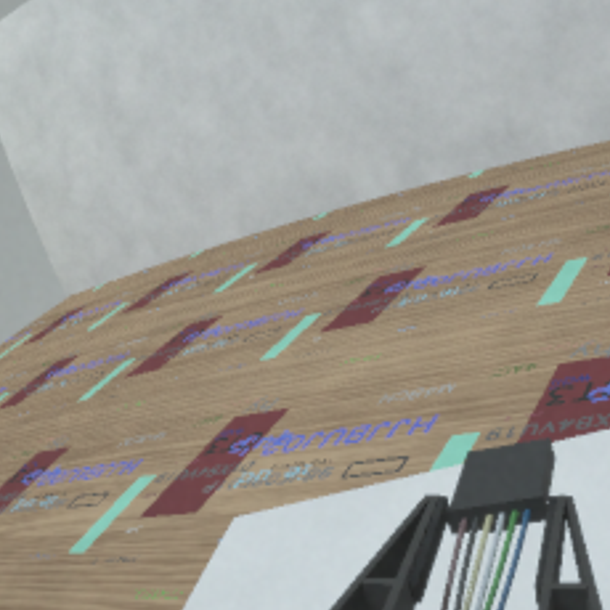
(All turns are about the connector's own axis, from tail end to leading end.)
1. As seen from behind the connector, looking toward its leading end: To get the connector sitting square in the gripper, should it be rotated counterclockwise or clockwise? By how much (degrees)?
Clockwise, 11 degrees
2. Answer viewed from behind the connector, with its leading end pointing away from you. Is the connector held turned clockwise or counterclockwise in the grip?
Counterclockwise
